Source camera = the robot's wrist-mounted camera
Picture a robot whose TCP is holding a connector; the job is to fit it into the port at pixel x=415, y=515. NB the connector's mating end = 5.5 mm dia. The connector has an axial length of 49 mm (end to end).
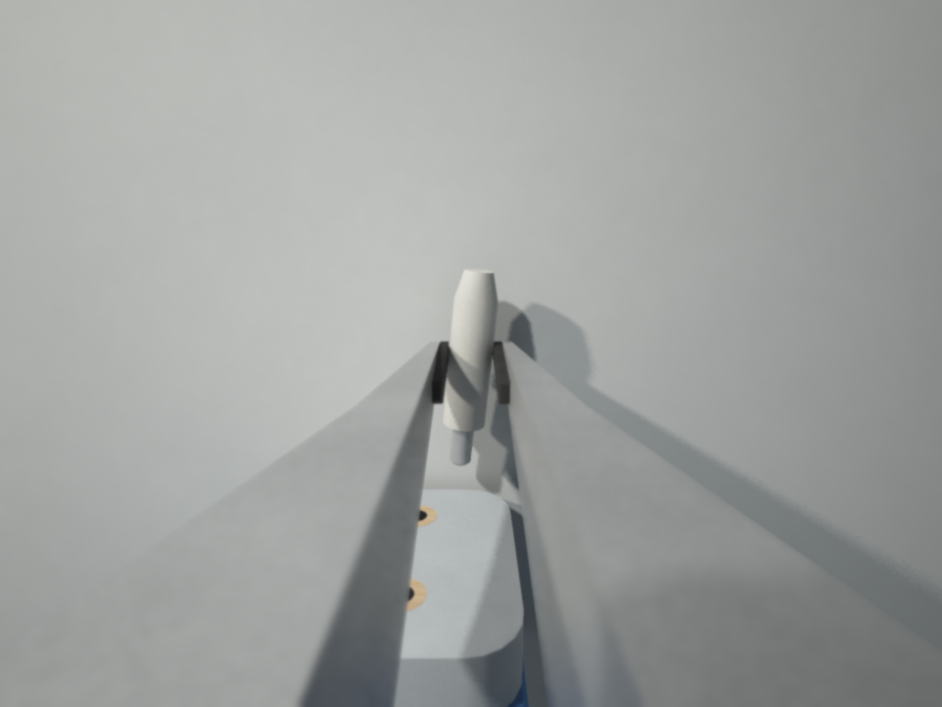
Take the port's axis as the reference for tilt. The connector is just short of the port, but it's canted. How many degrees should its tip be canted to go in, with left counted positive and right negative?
-6°

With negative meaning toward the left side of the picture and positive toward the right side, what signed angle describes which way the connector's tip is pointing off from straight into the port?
-6°

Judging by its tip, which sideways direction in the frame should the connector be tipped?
Right

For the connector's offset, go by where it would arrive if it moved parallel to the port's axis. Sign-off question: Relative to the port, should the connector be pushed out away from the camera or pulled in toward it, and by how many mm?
In toward the camera, 6.2 mm

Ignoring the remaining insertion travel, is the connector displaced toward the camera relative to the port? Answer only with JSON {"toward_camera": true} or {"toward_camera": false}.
{"toward_camera": false}

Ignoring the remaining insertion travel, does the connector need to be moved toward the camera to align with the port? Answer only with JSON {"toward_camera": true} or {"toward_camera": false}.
{"toward_camera": true}

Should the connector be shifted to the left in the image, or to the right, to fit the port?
It should be shifted to the left.

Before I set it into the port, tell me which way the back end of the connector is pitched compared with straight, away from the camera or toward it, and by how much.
Toward the camera by 3°

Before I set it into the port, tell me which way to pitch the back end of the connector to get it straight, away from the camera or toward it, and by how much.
Away from the camera by 3°

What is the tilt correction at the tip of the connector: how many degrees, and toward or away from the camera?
3° toward the camera
